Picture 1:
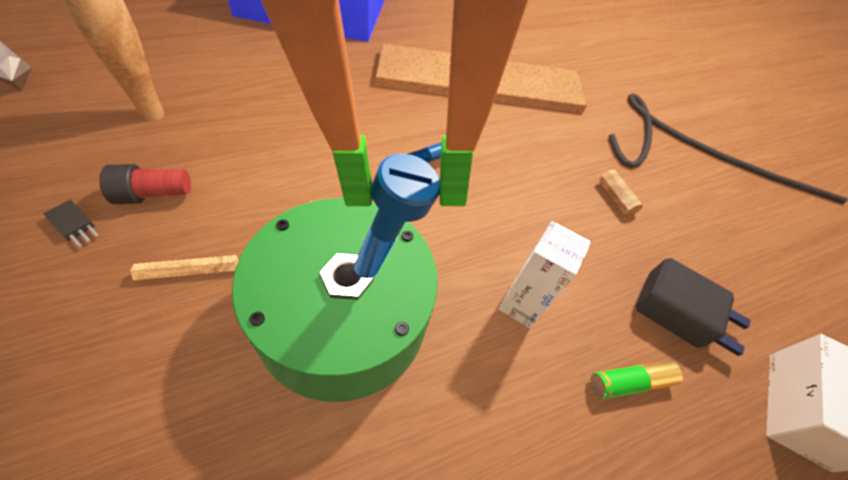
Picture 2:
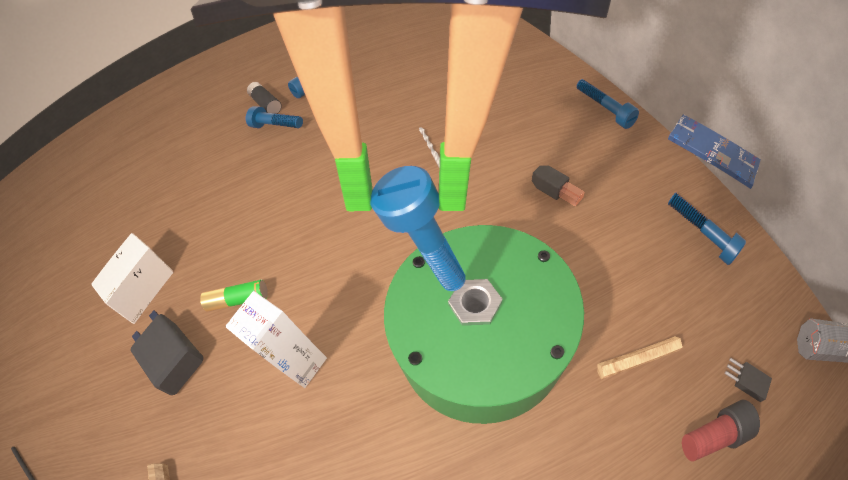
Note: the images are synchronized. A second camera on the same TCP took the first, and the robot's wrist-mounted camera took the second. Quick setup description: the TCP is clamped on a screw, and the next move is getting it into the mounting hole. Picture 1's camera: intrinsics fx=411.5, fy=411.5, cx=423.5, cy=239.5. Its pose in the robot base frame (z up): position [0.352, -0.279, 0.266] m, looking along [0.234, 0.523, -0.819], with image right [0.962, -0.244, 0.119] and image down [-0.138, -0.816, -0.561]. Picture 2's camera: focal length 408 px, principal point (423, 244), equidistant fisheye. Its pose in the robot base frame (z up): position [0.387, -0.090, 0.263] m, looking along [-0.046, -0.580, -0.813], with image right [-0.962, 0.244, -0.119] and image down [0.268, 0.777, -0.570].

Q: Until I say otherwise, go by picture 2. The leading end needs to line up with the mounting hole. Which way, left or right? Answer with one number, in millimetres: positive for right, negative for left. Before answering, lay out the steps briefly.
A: Leading end at (453, 280), mounting hole at (475, 299)
Gap along the axis ≈ 13.6 mm
Pushed straight in, it lands at (455, 294)
Its miss has a component of 19.5 px left
Scale that way ≈ 2.04 px/mm
Offset = 19.5 / 2.04 = 9.6 mm
Final answer: 9.6

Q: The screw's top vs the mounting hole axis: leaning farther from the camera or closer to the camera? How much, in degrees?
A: farther, 1°

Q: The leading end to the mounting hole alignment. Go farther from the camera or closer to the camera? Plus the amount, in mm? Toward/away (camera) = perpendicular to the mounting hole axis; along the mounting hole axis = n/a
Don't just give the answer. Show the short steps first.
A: Picture 2: leading end at (453, 280), mounting hole at (475, 299)
Picture 1: leading end at (366, 267), mounting hole at (347, 274)
Let g be the gap along the axis, d the offset away from picture 2's camera, and s the offset to the right in picture 2
s ≈ -9.5 mm
In picture 2 it looks 9.2 mm out along the axis: 0.45 g + 0.89 d + 0.05 s = 9.2
In picture 1 it looks 2.1 mm out along the axis: 0.49 g - 0.86 d + 0.13 s = 2.1
Solving: g = 13.7 mm, d = 3.9 mm
Final answer: closer, 3.9 mm

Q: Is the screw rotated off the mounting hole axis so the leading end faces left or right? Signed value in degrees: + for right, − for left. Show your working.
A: Leading end at (453, 280)
50 mm back along its center line: (415, 215)
If it were straight, that would be at (445, 212)
The difference has a component of 31.0 px left
At about 2.73 px/mm, that's 31.0 / 2.73 = 11.4 mm
Its top leans asin(11.4 / 50) = 13° that way, so its leading end points right
Final answer: 13
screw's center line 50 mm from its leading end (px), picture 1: (397, 204)
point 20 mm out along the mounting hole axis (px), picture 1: (345, 252)
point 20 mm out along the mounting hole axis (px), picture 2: (474, 279)
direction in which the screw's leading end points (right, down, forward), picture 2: [0.34, 0.55, 0.76]
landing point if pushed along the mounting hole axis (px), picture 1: (365, 281)

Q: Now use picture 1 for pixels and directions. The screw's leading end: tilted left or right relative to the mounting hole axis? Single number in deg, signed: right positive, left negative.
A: -13

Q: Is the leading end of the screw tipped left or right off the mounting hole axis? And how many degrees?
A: left, 13°
